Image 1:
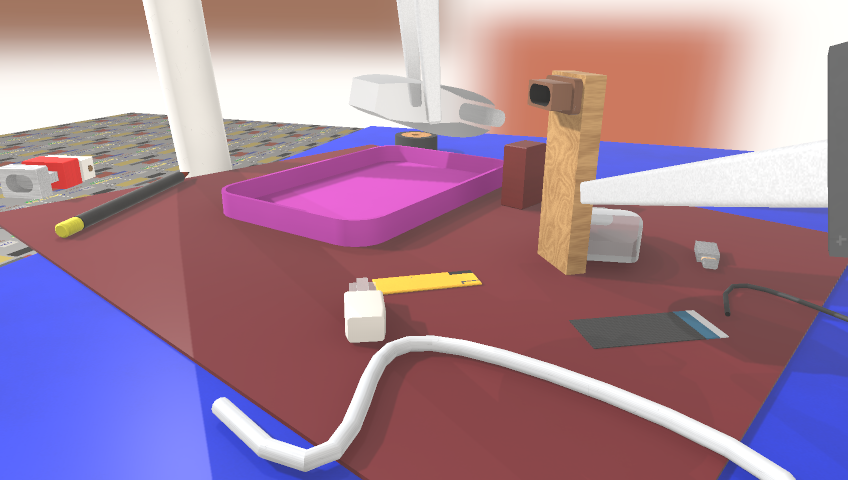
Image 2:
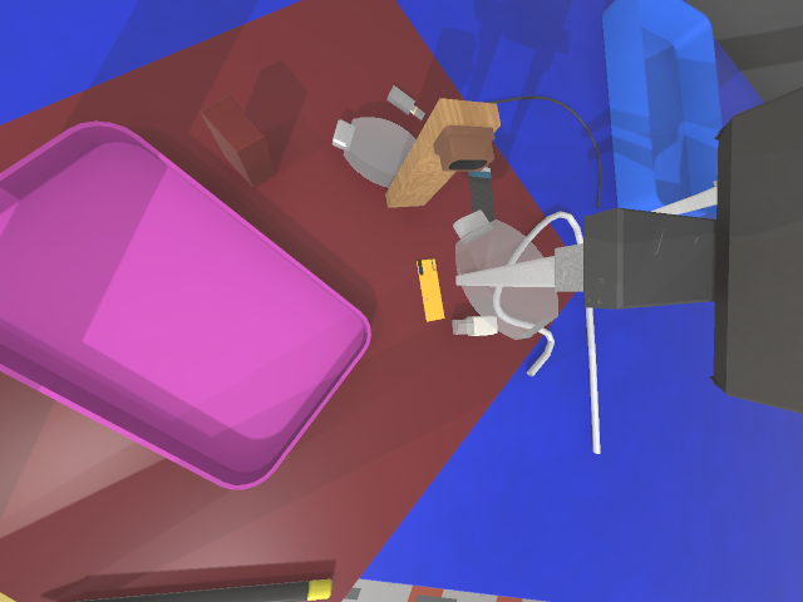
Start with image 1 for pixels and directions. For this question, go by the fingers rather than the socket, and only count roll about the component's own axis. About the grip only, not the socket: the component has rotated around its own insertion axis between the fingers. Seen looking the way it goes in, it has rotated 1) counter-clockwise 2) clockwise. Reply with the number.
1

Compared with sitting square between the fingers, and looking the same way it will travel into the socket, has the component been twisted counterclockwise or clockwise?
counterclockwise

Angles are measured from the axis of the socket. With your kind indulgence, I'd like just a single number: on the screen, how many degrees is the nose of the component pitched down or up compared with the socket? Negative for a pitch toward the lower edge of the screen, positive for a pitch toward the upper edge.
-9°

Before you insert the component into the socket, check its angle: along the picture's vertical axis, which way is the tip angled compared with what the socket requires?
Down

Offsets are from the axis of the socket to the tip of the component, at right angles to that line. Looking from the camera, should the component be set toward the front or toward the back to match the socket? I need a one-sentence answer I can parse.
It should be set toward the front.

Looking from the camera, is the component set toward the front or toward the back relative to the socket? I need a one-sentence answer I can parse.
It is set toward the back.

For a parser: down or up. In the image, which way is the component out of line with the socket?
down

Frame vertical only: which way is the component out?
Toward the bottom

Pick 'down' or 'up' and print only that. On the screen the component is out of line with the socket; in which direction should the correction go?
up

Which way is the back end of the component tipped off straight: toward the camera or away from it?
The back end is tipped toward the camera.

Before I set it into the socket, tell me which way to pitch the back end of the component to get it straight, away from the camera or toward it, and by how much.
Away from the camera by 18°

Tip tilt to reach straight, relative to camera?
18° toward the camera.
